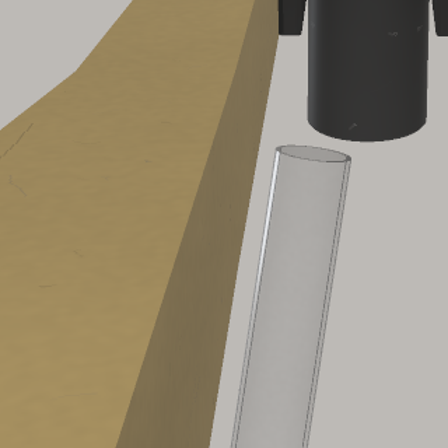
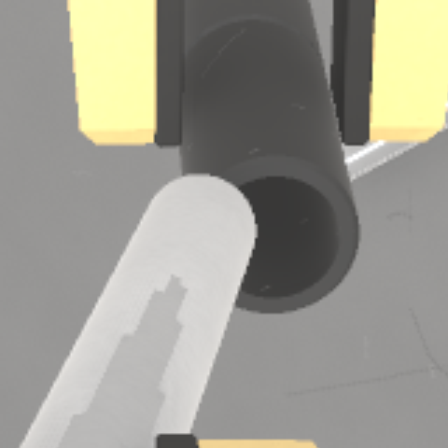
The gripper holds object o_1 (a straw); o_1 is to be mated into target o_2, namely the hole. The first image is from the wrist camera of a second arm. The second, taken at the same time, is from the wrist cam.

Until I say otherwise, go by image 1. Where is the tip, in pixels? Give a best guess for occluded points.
(313, 153)
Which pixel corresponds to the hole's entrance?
(367, 121)
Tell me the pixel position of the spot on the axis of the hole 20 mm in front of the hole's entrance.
(364, 286)
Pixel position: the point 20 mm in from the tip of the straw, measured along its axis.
(286, 331)
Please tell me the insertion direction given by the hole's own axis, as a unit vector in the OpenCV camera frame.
[0.03, -0.97, -0.22]
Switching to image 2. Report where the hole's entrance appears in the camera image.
(274, 237)
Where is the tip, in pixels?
(200, 229)
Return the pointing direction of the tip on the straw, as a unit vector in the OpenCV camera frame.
[0.08, -0.30, 0.95]
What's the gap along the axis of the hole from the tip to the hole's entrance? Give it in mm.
3.0 mm
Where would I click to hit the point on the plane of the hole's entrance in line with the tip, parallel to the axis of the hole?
(198, 214)
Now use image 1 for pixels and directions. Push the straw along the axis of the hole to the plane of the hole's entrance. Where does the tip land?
(313, 128)
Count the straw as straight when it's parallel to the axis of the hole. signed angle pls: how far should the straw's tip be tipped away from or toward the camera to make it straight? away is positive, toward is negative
-11°
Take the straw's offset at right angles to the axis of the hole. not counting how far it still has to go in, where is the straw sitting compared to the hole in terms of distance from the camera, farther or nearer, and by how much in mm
nearer, 1.9 mm
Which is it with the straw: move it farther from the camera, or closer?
Move it farther from the camera, 1.9 mm.
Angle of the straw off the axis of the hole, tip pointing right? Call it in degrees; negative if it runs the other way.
8
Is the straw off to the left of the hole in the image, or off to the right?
It's off to the left.
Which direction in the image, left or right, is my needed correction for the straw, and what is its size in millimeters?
Right, 5.9 mm
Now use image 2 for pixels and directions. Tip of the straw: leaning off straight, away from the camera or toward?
Away
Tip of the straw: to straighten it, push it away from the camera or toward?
Toward
